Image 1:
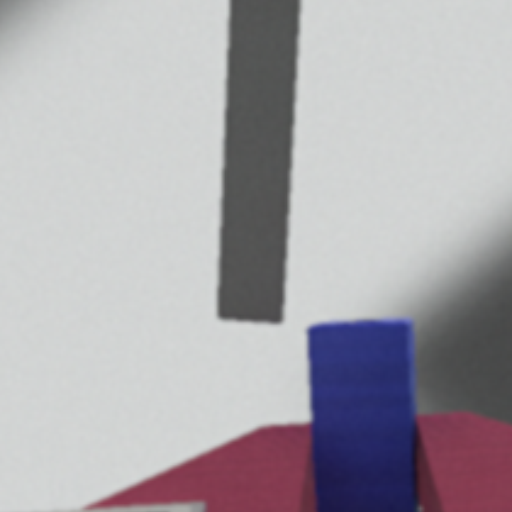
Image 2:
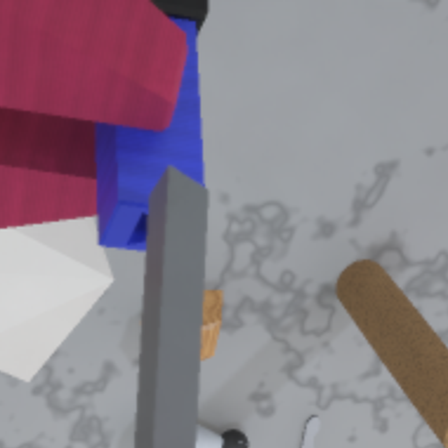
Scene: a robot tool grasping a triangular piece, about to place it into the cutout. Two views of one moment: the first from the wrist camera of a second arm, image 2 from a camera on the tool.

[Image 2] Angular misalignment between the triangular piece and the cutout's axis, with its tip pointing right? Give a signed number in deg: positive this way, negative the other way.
5

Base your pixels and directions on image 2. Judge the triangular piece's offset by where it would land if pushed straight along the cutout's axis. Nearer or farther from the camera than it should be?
nearer

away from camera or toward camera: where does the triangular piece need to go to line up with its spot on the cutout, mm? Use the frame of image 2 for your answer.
away from camera, 12.0 mm

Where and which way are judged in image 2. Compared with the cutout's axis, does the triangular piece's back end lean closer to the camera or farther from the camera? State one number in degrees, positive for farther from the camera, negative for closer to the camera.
5

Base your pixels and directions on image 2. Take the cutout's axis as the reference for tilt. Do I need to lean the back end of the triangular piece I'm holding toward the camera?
Yes.
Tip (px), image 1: (254, 320)
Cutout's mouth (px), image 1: (361, 321)
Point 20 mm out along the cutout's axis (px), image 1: (354, 142)
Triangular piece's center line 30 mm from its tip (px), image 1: (267, 49)
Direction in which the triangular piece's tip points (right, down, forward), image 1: [-0.05, 0.98, 0.21]
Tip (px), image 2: (175, 180)
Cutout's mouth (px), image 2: (150, 231)
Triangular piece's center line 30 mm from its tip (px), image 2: (163, 405)
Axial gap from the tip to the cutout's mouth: 0.6 mm
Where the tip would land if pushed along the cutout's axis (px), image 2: (175, 176)
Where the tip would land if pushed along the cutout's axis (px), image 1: (254, 326)

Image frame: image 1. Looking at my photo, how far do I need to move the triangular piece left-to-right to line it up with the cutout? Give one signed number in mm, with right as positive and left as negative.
+12.5 mm

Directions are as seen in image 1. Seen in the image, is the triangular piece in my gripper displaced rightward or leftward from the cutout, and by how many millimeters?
Leftward, 12.5 mm
